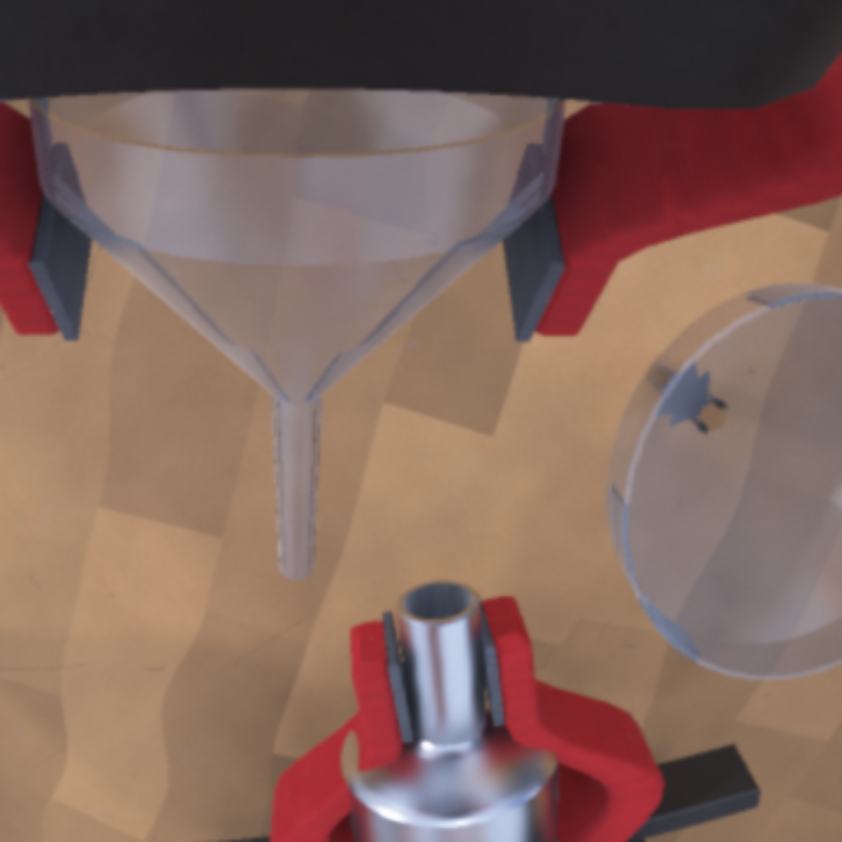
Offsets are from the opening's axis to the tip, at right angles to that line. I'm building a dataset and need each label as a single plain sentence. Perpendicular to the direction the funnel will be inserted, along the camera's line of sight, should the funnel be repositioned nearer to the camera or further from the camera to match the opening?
It should be repositioned nearer to the camera.
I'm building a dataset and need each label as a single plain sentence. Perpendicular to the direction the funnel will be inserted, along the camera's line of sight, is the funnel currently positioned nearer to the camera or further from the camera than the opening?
It is positioned further from the camera.
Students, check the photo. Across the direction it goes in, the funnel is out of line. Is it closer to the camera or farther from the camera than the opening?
Farther
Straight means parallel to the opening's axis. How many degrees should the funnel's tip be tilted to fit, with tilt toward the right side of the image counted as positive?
8°
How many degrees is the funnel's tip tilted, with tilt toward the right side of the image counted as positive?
-8°
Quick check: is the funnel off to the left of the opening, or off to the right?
It's off to the left.
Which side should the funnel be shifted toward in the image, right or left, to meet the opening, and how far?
Right, 22.2 mm
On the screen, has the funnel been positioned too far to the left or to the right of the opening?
It has been positioned too far to the left.
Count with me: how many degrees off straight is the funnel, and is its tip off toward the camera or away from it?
19 degrees, away from the camera.
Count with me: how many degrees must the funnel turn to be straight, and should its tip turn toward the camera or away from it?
19 degrees, toward the camera.
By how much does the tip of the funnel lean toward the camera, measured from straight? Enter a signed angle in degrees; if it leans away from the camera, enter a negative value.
-19°
